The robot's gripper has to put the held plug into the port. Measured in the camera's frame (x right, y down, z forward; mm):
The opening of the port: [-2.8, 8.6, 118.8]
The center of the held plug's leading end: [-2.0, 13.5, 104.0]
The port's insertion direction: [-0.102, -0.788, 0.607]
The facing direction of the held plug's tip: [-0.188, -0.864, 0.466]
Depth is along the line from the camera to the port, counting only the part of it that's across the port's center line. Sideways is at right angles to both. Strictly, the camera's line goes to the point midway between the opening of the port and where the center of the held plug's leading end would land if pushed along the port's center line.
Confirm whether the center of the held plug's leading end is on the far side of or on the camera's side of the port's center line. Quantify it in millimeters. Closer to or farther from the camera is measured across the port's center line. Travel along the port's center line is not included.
9 mm to the camera's side

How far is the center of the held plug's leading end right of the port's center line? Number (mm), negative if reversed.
0

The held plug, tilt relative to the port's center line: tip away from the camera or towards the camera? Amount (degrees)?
9° towards

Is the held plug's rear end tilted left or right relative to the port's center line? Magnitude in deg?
5° right
